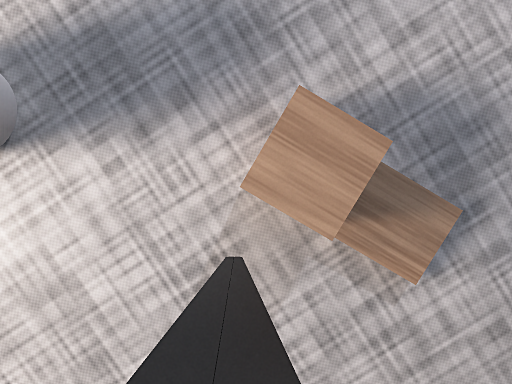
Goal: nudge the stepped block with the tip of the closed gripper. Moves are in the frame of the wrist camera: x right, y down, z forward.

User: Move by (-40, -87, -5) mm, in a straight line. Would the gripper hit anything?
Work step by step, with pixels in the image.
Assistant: Path of the gripper's tip: (234, 261) to (145, 71)
Height above the table: 44 mm to 44 mm
Nothing is in the way.
Answer: No.

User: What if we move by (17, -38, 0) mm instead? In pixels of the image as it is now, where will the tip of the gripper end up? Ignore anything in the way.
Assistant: (271, 179)
